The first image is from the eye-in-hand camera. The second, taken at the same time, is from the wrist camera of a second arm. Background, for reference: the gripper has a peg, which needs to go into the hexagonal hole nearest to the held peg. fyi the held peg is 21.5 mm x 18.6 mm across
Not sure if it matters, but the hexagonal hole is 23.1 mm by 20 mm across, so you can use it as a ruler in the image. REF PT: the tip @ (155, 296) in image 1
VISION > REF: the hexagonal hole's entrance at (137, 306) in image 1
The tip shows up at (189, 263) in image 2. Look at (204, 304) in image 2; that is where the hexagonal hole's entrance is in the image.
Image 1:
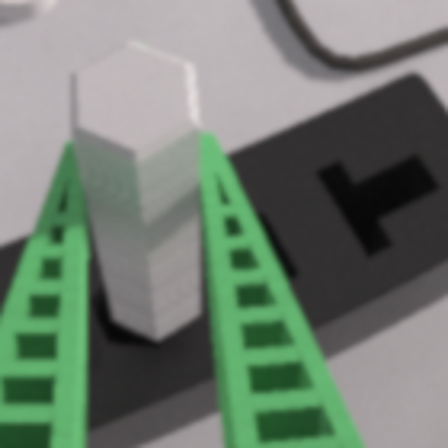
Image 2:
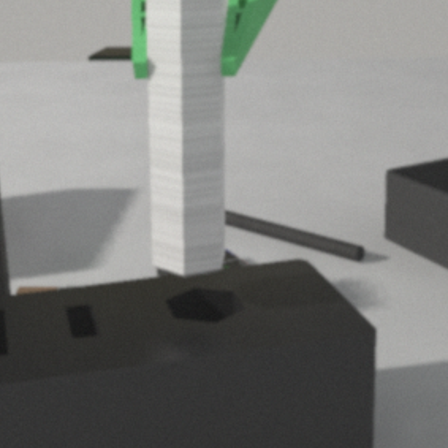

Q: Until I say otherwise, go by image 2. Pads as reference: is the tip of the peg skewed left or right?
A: Left
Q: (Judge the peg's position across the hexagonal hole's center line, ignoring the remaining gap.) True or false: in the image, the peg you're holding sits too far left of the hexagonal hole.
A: True
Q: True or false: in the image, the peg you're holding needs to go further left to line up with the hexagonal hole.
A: False
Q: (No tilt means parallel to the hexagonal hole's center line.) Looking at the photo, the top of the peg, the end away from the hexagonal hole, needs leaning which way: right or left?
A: left
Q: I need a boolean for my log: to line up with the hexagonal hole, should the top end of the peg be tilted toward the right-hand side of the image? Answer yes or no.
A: no
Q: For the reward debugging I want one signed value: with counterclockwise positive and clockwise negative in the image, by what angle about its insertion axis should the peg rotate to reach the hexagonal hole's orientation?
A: 21.7°
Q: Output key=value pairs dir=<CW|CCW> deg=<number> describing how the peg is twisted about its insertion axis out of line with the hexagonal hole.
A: dir=CW deg=21.7
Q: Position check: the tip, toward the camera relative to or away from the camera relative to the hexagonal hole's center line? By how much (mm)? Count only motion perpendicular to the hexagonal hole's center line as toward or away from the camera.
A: Away, 3 mm
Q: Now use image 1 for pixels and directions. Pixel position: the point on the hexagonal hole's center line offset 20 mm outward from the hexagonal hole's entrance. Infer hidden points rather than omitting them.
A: (135, 274)
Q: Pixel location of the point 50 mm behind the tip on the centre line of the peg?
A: (144, 196)
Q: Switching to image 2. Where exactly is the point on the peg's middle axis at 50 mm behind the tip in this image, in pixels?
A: (187, 85)
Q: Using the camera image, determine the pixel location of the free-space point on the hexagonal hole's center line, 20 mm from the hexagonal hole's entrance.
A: (202, 237)
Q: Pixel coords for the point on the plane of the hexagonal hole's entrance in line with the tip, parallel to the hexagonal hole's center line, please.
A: (190, 300)
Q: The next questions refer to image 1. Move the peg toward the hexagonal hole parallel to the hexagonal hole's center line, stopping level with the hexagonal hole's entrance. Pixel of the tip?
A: (156, 313)
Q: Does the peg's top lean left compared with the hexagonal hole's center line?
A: Yes
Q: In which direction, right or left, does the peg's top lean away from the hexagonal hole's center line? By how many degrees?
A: Left, 1.7°
